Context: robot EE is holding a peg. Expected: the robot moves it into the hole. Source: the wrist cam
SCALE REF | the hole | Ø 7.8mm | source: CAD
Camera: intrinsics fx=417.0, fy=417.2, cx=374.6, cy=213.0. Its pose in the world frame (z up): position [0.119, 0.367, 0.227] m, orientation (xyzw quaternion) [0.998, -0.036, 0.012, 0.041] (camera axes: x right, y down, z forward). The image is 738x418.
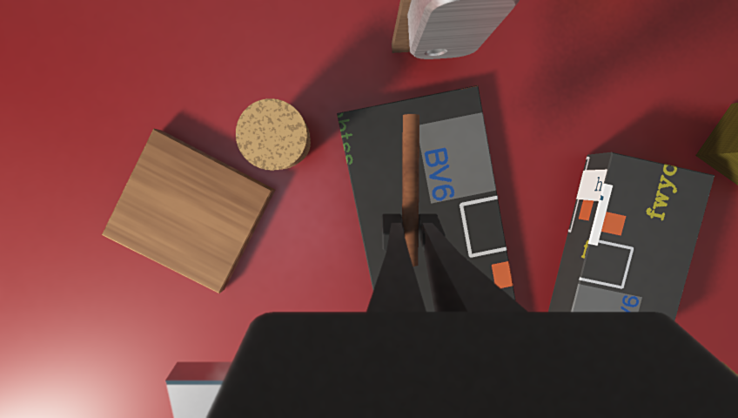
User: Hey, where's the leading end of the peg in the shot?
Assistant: (411, 115)

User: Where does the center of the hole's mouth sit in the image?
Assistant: (435, 52)

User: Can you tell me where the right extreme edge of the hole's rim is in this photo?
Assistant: (445, 51)

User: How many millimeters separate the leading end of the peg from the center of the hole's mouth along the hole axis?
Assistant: 25.4 mm

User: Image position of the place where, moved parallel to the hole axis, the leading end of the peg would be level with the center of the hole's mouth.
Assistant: (407, 50)

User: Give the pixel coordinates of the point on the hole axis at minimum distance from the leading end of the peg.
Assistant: (439, 115)

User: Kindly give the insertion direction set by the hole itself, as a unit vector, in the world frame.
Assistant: [0.00, 1.00, 0.00]

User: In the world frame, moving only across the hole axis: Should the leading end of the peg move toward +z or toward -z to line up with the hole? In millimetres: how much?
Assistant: 5.1 mm -z

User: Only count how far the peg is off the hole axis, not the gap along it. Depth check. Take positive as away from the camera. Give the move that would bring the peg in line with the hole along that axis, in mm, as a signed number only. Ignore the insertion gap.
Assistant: +6.9

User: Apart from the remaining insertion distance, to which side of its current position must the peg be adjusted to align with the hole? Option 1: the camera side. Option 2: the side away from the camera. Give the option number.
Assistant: 2

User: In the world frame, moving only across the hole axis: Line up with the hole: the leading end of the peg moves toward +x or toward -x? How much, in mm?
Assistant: 12.3 mm +x

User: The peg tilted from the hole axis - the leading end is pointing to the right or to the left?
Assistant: Right

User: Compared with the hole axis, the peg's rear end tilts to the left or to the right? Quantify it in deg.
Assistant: 4 degrees left

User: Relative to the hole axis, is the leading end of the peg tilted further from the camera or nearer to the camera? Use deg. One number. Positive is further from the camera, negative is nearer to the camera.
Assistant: 0

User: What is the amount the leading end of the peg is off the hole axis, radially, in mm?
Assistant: 13.3
